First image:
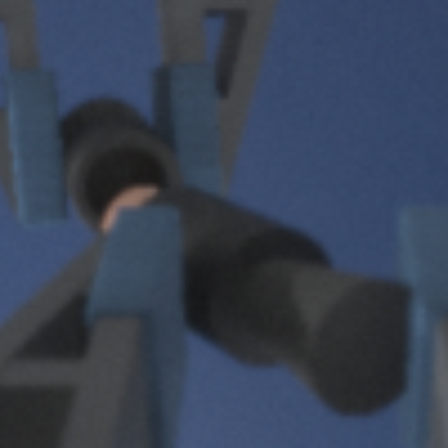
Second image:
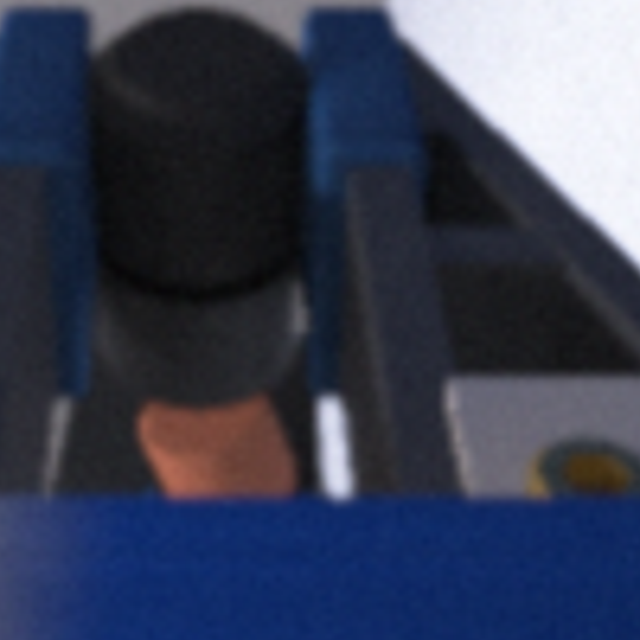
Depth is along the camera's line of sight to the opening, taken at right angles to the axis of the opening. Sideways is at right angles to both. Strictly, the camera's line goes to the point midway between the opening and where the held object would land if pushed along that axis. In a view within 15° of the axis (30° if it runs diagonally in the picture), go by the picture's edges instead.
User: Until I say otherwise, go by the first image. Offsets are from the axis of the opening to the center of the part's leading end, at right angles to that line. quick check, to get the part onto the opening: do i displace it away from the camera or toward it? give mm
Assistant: toward the camera, 2.1 mm
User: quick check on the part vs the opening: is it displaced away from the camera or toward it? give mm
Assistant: away from the camera, 2.1 mm
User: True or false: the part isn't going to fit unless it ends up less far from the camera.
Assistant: True
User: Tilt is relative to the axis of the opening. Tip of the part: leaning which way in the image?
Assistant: Left
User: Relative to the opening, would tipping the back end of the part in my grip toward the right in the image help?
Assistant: No
